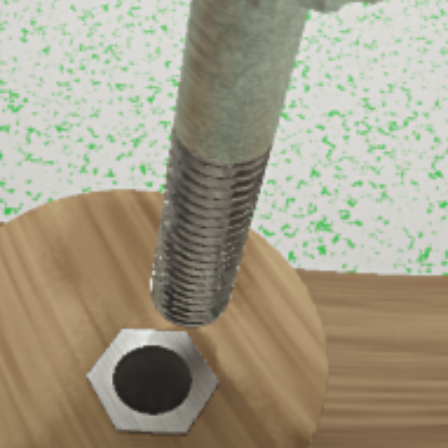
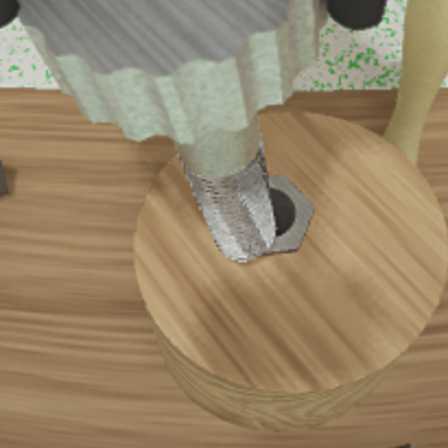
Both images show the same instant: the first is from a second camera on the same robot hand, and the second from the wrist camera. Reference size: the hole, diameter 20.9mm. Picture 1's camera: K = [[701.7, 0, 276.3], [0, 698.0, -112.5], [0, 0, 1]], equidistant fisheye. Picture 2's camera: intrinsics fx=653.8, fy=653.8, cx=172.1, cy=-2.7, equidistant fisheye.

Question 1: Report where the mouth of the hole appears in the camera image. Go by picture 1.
x=152, y=379
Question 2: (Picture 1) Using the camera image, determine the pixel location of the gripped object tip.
x=189, y=296
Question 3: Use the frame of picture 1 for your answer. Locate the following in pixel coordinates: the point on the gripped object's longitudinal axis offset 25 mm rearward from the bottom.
x=200, y=243
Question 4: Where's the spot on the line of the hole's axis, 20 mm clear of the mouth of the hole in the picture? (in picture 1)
x=146, y=356
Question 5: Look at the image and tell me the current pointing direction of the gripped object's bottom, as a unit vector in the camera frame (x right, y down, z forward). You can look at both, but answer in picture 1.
[-0.18, 0.89, 0.42]
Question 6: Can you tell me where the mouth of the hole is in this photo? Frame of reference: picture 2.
x=266, y=212
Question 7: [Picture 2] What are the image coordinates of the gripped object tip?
x=244, y=232
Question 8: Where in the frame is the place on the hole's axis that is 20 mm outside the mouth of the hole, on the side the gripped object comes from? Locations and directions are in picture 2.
x=268, y=183
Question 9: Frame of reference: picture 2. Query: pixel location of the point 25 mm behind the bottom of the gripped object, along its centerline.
x=236, y=203
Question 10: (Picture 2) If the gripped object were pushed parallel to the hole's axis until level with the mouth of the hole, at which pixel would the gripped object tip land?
x=243, y=259
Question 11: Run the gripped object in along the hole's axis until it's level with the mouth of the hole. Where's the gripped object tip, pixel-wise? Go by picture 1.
x=191, y=325
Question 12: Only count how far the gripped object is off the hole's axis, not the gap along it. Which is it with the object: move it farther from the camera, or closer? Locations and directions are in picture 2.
Move it farther from the camera, 18.5 mm.
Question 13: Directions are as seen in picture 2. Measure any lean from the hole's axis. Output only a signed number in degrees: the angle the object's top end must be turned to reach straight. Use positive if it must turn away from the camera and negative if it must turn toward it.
8
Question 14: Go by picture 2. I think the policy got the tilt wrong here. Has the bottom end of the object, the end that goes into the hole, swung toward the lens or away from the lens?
away
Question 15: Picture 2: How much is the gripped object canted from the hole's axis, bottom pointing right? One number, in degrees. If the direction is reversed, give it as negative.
+5
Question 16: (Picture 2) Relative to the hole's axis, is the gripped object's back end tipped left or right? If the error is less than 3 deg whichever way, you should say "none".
Left
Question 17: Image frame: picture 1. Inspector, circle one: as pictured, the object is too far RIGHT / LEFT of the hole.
Right
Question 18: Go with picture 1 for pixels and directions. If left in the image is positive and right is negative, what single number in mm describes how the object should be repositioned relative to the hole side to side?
+12.5 mm
